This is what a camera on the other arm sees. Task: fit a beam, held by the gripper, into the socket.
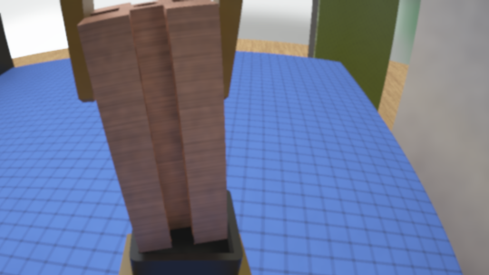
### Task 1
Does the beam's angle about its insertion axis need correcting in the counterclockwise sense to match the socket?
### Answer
No.
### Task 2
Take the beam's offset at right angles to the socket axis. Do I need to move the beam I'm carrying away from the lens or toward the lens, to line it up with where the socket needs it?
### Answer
I need to move it away from the lens.
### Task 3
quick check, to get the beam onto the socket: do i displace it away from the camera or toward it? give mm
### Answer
away from the camera, 1 mm
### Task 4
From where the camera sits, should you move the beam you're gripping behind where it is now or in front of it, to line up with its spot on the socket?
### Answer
Behind
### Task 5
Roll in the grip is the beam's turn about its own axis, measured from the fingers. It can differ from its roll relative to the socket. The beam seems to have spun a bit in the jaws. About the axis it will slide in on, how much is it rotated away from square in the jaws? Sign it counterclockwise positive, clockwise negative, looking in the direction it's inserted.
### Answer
6°
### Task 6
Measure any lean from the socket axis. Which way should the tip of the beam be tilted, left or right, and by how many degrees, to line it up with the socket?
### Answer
Left, 7 degrees
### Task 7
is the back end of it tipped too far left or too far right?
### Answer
left
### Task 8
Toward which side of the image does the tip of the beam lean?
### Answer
Right
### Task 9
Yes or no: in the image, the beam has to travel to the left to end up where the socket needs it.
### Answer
No
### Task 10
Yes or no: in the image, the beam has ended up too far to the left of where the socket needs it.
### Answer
Yes
